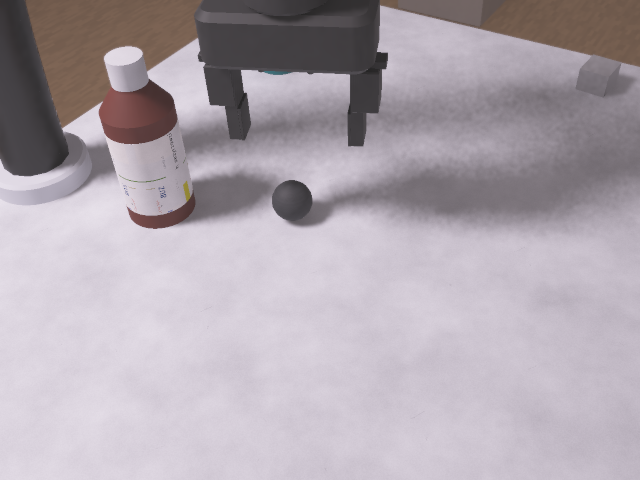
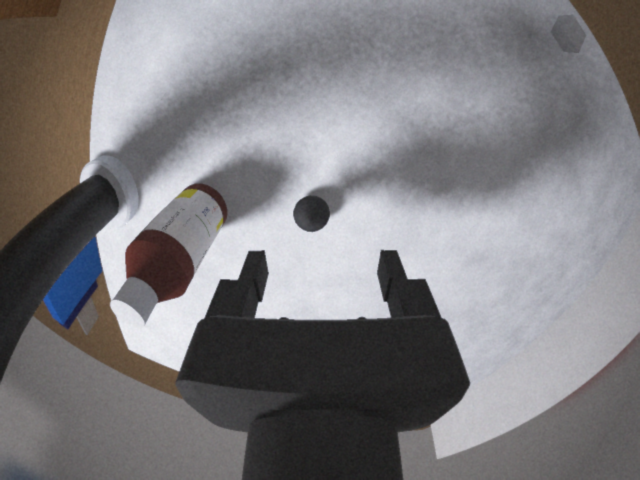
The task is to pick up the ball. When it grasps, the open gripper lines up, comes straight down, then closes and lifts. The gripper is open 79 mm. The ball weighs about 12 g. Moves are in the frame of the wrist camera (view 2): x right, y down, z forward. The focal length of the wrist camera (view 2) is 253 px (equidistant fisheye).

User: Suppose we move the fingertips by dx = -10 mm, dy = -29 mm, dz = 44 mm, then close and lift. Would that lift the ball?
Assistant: No.

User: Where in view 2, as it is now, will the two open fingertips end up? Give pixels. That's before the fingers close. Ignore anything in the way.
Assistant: [266, 224] and [356, 224]

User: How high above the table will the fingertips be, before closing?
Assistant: 31 mm

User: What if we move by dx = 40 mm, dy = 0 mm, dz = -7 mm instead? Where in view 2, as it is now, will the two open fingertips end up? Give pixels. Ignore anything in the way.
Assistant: [324, 263] and [433, 261]

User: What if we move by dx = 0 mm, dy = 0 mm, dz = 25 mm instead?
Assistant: [273, 259] and [371, 258]
